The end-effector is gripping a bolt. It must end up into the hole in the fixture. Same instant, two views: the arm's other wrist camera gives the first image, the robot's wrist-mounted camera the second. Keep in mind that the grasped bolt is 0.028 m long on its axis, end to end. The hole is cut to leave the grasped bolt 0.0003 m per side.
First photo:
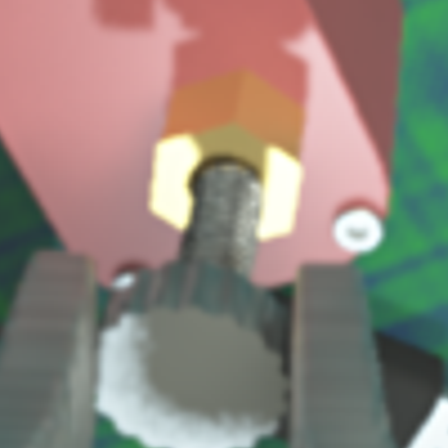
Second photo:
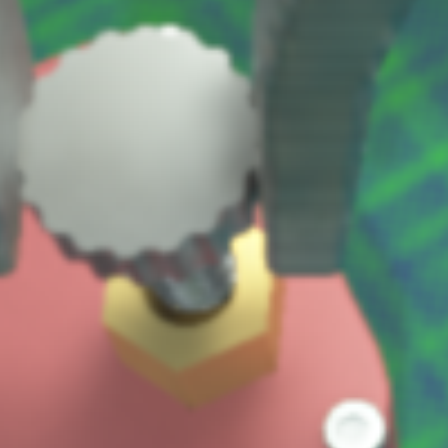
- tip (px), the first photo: (230, 194)
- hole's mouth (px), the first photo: (225, 187)
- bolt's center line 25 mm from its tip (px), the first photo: (193, 358)
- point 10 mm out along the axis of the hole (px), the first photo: (213, 246)
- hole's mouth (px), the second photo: (189, 281)
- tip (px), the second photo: (195, 270)
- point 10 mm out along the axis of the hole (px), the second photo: (173, 237)
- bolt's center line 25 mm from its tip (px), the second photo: (144, 156)
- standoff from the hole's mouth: 2 mm
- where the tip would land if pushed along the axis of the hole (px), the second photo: (197, 277)
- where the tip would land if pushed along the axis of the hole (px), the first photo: (232, 185)
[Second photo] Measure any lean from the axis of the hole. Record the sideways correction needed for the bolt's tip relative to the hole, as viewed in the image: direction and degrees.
Left, 1.8°
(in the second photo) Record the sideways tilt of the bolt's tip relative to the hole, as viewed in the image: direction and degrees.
Right, 1.8°
